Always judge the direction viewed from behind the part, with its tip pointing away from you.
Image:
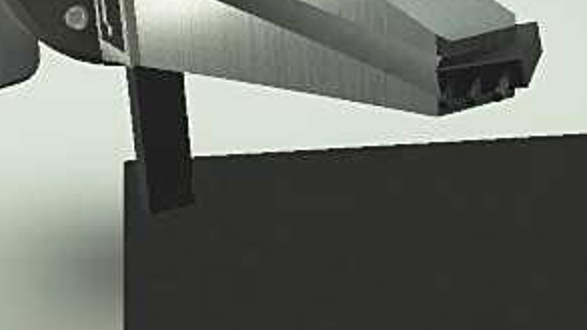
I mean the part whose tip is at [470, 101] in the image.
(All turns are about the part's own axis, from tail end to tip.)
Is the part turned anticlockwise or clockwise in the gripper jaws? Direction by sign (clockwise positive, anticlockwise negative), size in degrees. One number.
+10
